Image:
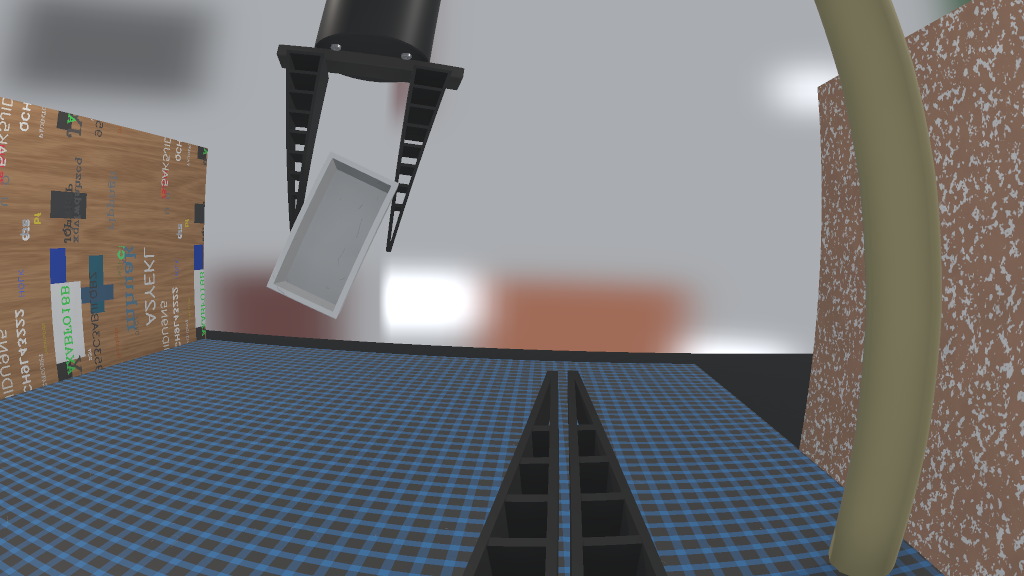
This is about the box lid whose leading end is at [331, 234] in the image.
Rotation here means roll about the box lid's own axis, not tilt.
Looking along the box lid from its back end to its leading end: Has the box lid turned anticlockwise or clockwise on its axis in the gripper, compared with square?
anticlockwise
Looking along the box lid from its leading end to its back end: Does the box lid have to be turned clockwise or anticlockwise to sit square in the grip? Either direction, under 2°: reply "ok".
anticlockwise
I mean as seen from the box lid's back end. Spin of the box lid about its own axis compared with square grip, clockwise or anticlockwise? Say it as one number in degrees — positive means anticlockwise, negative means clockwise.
19
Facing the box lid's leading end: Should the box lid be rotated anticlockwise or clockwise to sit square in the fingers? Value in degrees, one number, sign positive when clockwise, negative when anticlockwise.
-19
